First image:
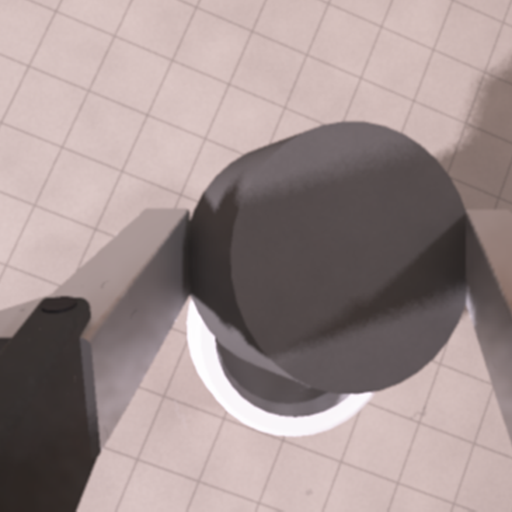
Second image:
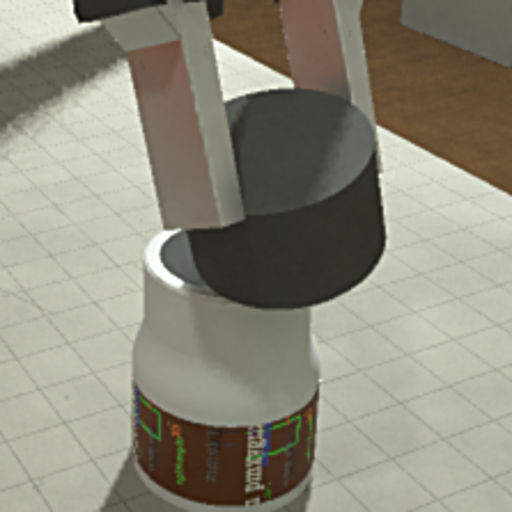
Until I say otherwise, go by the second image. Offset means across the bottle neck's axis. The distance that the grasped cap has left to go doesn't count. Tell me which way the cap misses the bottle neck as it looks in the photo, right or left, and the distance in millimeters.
Right, 15.7 millimeters

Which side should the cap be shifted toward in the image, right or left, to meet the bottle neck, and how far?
Left, 15.7 mm

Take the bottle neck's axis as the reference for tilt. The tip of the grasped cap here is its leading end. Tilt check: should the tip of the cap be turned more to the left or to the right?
left

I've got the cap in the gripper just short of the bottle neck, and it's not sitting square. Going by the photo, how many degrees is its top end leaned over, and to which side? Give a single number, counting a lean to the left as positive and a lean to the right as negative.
11°

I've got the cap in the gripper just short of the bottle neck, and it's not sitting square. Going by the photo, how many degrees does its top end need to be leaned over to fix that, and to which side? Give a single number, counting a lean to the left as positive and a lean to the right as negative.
-11°

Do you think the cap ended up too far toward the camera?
Yes

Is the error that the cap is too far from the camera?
No

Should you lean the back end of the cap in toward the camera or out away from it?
away
